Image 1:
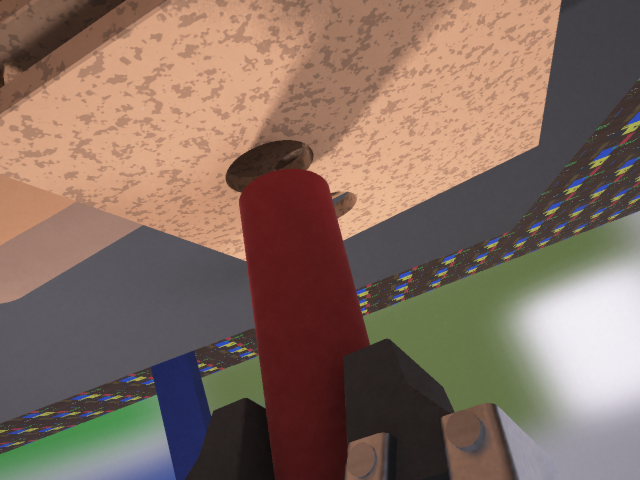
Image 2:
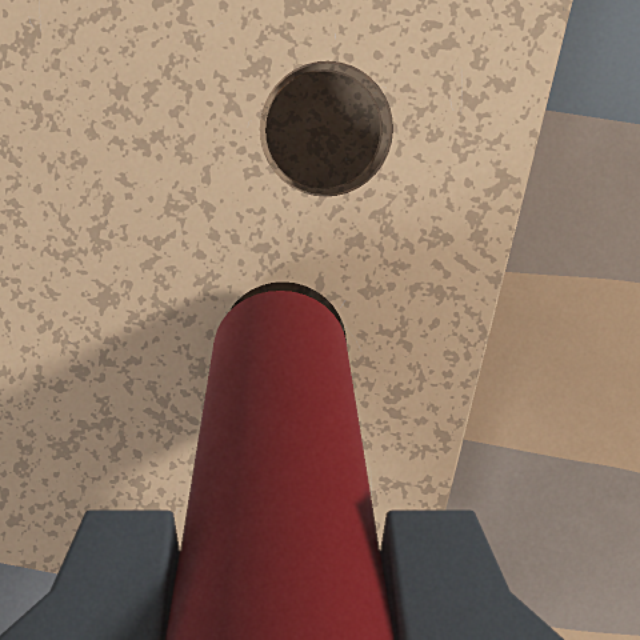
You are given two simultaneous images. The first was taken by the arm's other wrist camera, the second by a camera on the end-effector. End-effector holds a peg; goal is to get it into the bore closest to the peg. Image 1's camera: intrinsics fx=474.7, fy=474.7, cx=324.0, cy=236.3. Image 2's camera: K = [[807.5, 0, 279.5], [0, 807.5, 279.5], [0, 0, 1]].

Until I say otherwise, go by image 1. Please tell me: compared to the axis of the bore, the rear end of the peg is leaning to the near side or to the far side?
Near side
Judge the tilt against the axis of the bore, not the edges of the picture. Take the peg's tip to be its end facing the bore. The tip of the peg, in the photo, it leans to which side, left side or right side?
right
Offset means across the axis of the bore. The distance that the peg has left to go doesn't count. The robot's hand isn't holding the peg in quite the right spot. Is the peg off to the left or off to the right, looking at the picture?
It's off to the right.
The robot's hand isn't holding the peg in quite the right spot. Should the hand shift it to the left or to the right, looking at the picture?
It should shift it to the left.
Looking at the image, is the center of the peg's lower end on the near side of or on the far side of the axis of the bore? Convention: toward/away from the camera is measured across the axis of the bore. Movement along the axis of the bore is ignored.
Far side
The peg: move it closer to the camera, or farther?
Closer
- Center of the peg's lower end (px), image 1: (285, 199)
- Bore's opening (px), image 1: (270, 168)
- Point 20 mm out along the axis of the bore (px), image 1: (295, 237)
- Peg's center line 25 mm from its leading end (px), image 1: (302, 288)
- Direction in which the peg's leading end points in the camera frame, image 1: [-0.20, -0.83, 0.52]
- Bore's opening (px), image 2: (282, 344)
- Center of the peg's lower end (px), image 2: (280, 351)
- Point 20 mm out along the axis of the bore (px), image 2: (280, 376)
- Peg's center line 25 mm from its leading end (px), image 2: (280, 435)
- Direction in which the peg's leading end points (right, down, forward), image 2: [0.00, -0.40, 0.92]
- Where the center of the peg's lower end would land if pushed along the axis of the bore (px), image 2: (281, 338)
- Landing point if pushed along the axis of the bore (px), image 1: (273, 169)
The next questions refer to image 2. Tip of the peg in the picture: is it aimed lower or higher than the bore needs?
higher
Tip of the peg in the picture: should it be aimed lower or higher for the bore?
lower
